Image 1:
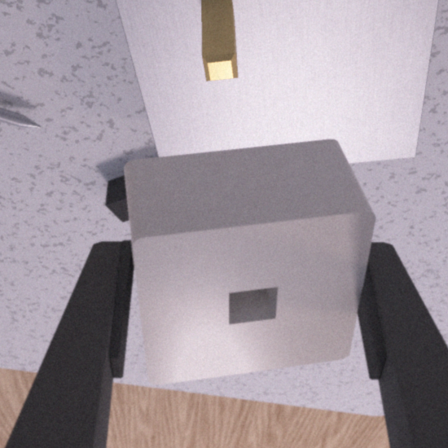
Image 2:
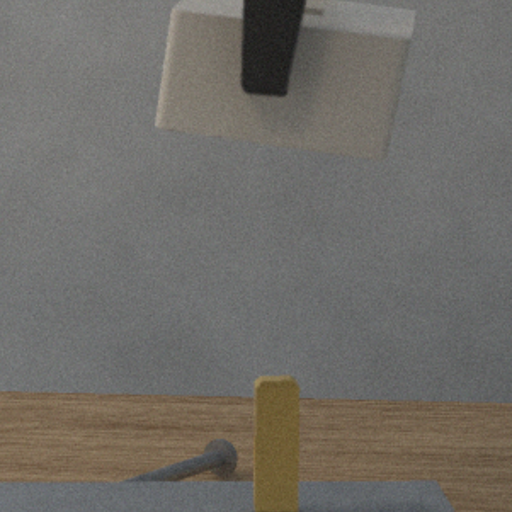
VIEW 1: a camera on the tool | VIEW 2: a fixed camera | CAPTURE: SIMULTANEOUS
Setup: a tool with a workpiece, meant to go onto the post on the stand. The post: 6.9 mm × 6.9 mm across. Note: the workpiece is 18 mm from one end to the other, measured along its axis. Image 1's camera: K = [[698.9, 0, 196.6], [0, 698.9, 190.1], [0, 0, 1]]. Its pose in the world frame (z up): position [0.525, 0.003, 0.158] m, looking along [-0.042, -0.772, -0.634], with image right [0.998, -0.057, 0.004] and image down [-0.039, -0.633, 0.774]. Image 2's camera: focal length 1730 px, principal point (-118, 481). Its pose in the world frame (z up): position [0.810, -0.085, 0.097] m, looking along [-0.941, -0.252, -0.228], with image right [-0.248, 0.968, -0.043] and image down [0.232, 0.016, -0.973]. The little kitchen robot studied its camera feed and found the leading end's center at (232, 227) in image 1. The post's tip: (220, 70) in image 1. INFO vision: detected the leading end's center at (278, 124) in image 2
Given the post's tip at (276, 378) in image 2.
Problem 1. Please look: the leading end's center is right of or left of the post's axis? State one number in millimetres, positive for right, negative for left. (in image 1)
1

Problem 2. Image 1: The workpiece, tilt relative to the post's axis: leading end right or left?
left

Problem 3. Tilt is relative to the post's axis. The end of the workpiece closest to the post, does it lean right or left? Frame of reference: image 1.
It leans left.

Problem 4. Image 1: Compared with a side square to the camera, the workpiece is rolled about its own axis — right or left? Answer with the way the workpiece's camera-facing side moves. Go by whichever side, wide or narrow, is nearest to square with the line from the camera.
right

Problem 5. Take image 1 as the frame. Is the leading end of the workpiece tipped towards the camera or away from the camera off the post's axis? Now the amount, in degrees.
away, 10°

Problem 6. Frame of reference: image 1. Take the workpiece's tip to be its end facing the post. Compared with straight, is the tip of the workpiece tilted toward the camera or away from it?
The tip is tilted 10° away from the camera.

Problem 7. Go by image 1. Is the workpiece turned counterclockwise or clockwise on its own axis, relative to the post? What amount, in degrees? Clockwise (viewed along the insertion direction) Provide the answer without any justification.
clockwise, 7°
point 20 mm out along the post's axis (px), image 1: (223, 140)
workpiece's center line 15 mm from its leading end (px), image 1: (249, 293)
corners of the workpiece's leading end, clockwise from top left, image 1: (123, 159), (340, 136), (320, 282), (140, 305)
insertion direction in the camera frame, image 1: [0.00, -0.77, 0.63]
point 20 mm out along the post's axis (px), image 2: (277, 255)
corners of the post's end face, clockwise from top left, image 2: (261, 375), (290, 375), (292, 380), (262, 380)
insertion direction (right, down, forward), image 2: [0.04, 0.97, 0.23]
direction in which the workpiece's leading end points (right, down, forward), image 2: [-0.08, 0.91, 0.40]
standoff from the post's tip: 41 mm
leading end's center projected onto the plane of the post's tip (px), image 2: (276, 379)
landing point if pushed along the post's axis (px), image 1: (225, 70)
